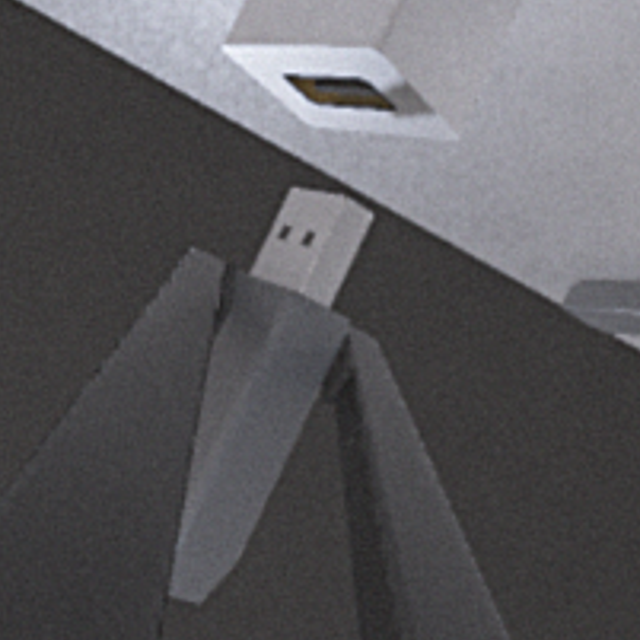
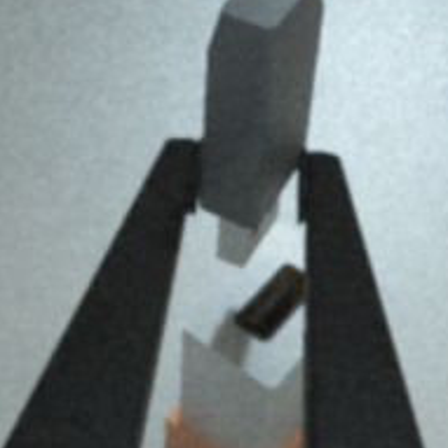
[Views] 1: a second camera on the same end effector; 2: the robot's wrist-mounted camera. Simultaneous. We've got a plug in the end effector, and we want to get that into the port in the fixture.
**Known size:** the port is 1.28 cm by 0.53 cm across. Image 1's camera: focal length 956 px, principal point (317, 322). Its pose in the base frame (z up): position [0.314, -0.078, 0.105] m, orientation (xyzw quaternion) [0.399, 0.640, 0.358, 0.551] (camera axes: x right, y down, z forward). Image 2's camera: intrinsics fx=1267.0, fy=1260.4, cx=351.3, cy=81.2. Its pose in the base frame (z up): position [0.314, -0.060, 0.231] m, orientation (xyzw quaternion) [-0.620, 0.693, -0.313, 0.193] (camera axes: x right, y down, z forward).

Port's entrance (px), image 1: (337, 92)
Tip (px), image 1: (332, 200)
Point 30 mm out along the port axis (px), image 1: (221, 332)
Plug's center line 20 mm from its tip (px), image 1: (256, 355)
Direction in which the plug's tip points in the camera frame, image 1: [0.43, -0.90, 0.05]
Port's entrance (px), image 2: (276, 301)
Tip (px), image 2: (247, 236)
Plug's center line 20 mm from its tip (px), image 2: (256, 142)
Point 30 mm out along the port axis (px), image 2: (293, 181)
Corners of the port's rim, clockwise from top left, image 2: (287, 265), (314, 283), (264, 339), (236, 320)
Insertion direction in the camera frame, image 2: [-0.12, 0.67, 0.73]
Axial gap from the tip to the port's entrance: 10.1 mm
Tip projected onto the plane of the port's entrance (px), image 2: (243, 274)
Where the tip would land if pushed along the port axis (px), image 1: (367, 124)

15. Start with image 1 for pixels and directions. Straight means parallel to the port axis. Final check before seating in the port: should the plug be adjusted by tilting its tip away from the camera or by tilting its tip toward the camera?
It should be adjusted by tilting its tip 5° away from the camera.

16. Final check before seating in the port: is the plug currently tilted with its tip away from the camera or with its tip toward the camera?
It is tilted with its tip 5° toward the camera.

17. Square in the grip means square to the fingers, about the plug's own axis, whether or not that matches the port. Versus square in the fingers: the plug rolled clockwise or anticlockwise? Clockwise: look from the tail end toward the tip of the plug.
Clockwise

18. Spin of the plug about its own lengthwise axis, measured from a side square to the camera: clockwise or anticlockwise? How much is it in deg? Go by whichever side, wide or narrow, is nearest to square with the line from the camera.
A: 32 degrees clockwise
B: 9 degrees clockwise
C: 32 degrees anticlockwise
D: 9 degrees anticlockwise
A

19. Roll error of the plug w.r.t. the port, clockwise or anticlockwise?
Anticlockwise

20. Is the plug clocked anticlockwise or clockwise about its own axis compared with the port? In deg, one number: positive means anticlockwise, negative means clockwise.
+11

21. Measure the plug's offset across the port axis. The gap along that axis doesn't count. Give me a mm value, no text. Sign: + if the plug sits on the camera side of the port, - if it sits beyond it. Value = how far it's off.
-5.0

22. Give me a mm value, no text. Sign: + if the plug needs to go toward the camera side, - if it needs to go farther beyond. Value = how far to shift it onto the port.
5.0

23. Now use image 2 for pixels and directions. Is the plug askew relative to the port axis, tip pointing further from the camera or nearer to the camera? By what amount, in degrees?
5 degrees nearer

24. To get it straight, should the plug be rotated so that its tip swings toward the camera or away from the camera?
Away from the camera
